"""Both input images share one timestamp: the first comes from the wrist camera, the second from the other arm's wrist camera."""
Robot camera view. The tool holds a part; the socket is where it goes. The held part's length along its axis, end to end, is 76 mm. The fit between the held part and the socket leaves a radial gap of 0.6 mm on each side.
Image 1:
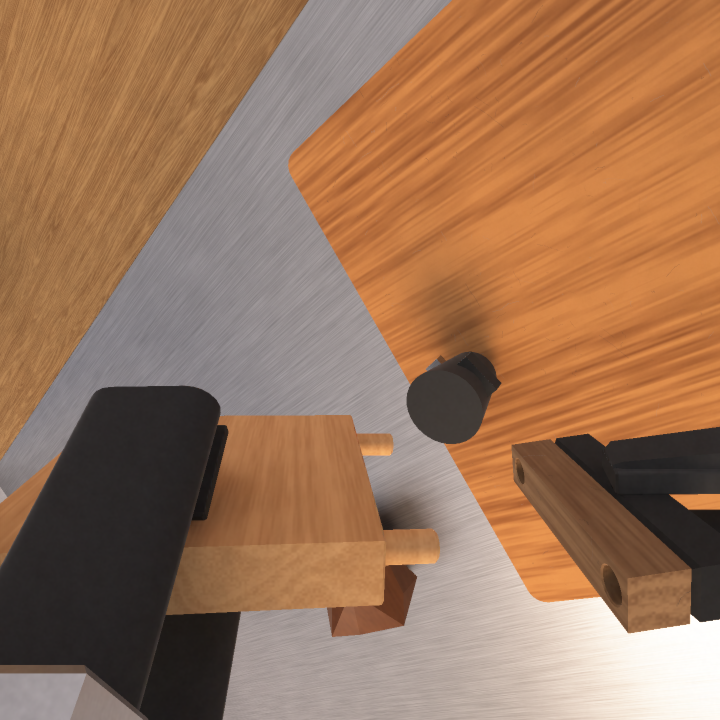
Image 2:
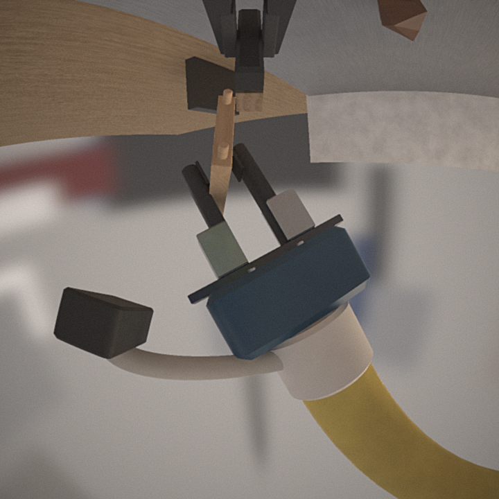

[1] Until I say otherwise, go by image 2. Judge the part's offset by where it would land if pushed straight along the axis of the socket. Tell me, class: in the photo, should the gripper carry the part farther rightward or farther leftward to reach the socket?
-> It should carry it farther rightward.

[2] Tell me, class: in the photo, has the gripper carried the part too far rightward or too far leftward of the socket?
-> It has carried it too far leftward.

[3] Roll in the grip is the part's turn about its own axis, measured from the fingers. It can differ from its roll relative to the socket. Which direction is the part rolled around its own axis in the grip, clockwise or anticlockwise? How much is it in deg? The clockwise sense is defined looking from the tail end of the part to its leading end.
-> 30° anticlockwise

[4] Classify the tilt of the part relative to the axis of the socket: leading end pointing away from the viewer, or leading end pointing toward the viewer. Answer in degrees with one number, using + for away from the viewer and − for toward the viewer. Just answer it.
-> 3

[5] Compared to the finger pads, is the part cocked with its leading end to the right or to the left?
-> Right

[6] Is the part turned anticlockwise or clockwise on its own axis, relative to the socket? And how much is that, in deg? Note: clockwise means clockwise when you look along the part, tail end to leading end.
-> 1° anticlockwise

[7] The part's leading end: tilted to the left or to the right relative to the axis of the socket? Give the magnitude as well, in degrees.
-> 9° right

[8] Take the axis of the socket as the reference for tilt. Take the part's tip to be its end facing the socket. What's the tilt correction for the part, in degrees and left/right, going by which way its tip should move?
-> 9° left

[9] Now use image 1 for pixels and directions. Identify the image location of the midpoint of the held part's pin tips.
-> (409, 484)

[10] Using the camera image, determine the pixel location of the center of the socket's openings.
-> (556, 517)

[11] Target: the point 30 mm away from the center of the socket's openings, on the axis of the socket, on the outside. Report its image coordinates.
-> (427, 536)

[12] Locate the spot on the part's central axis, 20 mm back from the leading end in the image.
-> (318, 486)

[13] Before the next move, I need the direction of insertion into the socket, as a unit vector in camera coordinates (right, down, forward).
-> [0.99, -0.14, 0.02]

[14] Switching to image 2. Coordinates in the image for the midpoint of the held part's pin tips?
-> (226, 115)

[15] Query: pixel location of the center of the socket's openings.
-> (249, 71)

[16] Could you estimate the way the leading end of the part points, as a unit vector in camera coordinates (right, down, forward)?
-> [0.16, -0.32, -0.93]

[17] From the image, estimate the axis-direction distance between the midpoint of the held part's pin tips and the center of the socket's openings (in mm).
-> 32.6

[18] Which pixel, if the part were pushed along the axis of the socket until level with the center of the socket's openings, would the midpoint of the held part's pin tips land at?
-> (221, 73)

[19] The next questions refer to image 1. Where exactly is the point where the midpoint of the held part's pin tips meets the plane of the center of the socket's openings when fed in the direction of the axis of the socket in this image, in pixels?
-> (554, 463)

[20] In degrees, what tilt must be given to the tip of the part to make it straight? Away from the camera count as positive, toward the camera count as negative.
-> -7°

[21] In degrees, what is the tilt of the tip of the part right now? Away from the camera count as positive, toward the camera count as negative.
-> +7°

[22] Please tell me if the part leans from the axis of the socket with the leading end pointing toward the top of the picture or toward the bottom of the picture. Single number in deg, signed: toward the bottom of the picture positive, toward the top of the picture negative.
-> 6

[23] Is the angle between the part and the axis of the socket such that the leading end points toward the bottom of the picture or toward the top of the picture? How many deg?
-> 6° down

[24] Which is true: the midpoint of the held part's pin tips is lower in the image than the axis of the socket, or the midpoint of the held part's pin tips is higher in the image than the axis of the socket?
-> Higher
